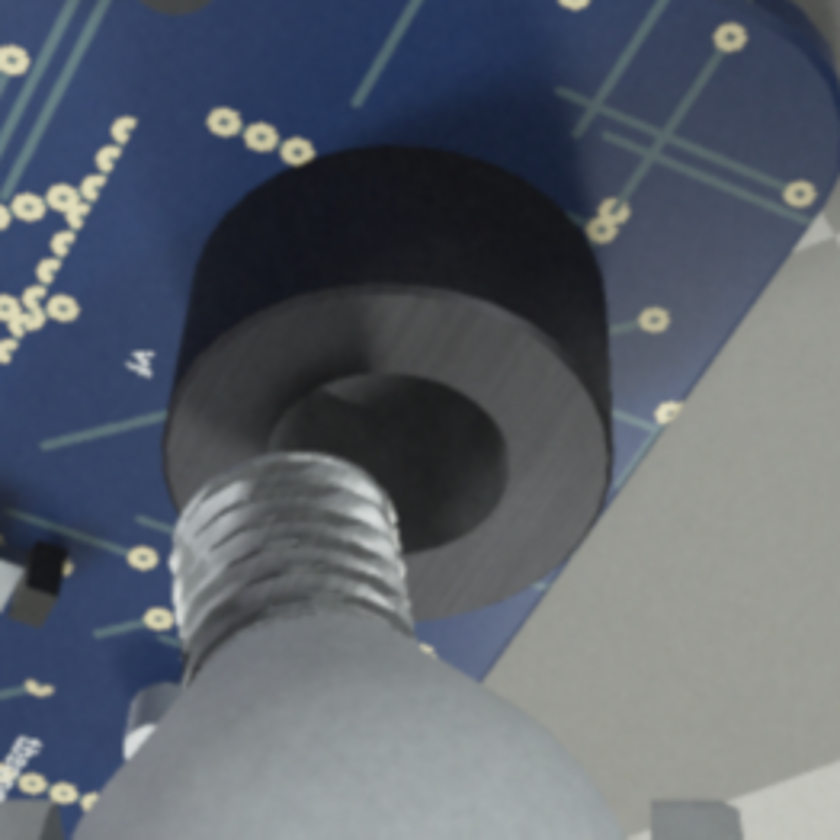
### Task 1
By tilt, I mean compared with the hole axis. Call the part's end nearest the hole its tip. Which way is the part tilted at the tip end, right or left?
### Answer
Left

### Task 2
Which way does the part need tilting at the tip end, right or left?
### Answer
Right

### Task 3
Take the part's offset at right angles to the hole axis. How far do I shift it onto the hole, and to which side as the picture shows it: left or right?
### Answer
5 mm to the right

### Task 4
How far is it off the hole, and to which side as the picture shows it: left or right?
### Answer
5 mm to the left

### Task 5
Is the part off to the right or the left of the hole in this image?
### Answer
The left
